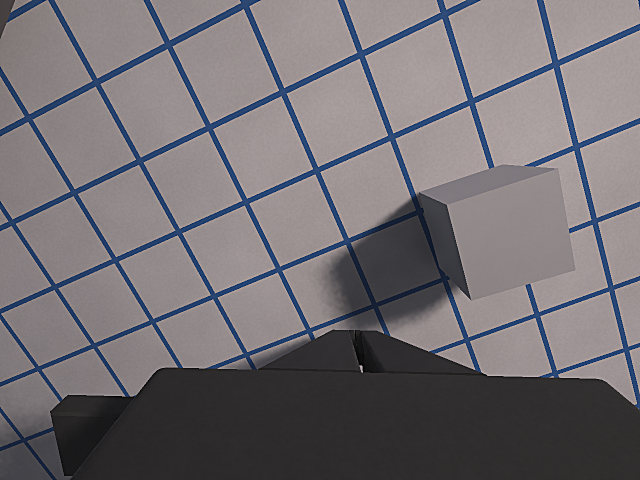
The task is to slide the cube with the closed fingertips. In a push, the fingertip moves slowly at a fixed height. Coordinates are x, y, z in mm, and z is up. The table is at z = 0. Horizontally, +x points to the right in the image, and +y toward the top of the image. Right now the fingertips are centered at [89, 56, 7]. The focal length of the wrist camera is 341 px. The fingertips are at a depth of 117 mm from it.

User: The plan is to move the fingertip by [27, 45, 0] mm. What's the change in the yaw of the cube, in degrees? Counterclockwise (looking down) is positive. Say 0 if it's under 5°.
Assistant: -20

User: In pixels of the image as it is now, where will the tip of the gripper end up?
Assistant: [444, 205]

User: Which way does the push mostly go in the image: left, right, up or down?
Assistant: up

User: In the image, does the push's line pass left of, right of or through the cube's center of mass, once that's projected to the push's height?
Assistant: Left of it
